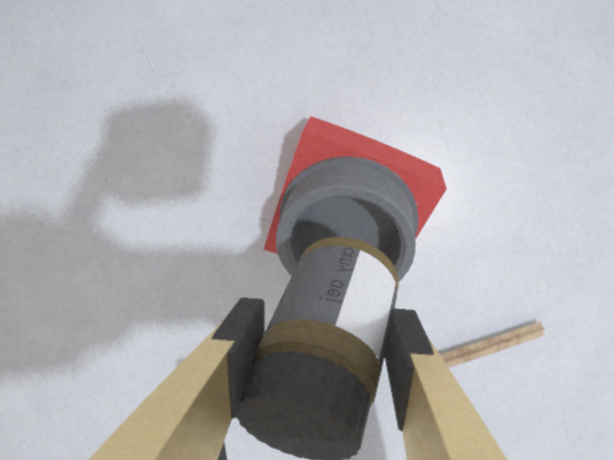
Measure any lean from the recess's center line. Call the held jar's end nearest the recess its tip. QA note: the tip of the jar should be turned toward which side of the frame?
Left
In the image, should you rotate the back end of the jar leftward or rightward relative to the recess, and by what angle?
Rightward, 9°
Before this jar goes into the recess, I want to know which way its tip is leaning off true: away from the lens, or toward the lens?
Toward the lens
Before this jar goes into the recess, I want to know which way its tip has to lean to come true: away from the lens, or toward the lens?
Away from the lens
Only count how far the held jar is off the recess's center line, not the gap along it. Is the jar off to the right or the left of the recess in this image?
The right
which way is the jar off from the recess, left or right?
right
